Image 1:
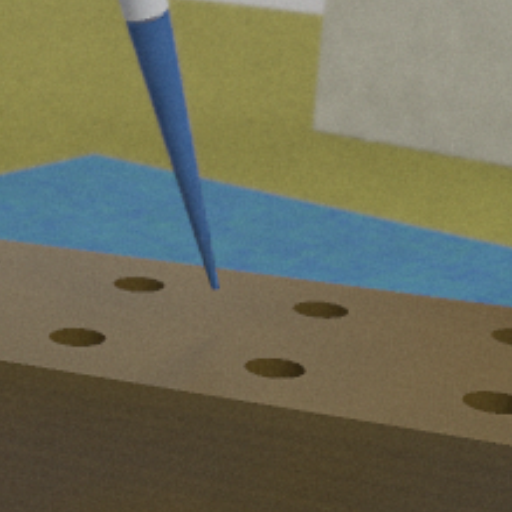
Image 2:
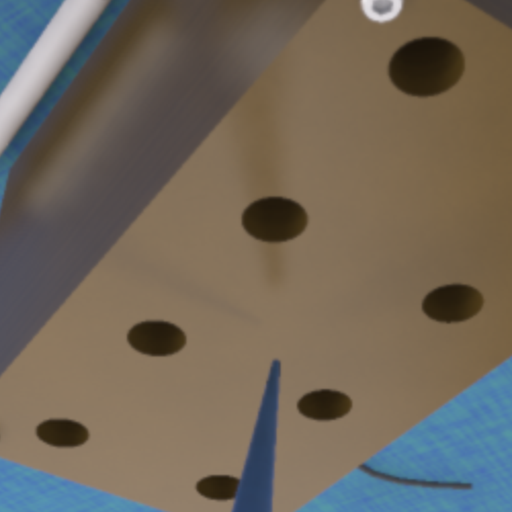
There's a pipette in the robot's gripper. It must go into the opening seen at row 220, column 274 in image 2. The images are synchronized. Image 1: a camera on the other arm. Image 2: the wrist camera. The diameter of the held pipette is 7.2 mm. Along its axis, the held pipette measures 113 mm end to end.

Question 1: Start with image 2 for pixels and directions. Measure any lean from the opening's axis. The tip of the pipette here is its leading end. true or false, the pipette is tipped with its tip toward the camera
false
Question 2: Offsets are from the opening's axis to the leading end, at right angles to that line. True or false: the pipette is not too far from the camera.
False
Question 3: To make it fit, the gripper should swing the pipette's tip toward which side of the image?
Left
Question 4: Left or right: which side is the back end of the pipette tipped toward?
Left
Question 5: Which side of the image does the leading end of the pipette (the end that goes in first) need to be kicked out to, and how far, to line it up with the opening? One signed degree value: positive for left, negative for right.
6°
